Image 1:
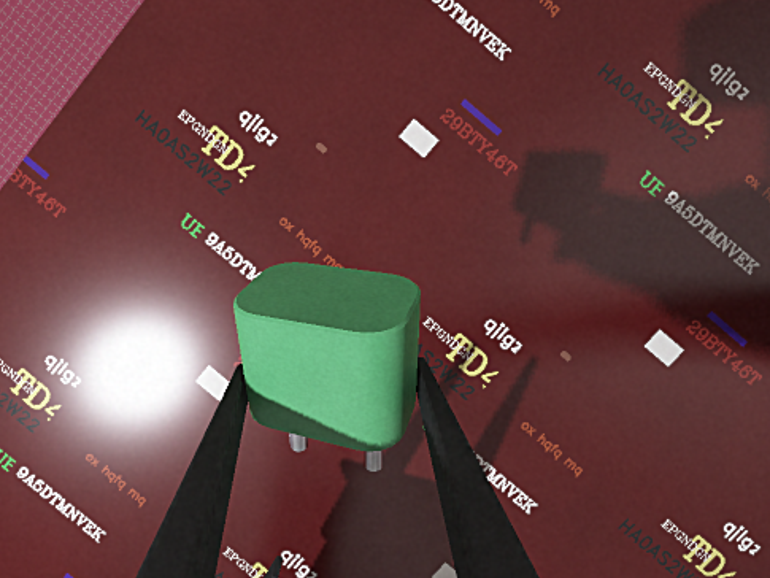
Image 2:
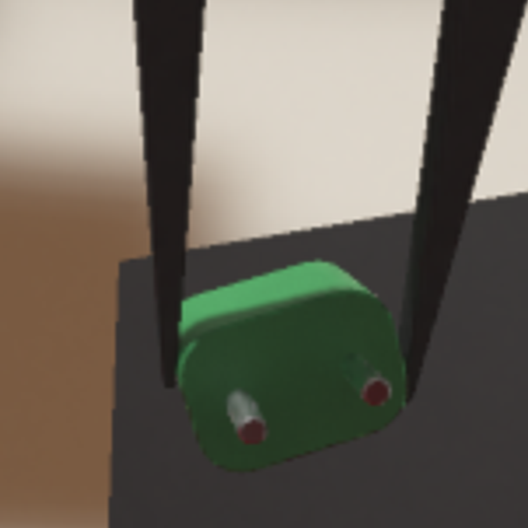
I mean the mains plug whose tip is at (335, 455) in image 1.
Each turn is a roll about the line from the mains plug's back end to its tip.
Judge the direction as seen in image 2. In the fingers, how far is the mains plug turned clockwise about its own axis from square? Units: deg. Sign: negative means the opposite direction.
-21
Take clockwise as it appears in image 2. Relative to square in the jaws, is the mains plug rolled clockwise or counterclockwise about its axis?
Counterclockwise
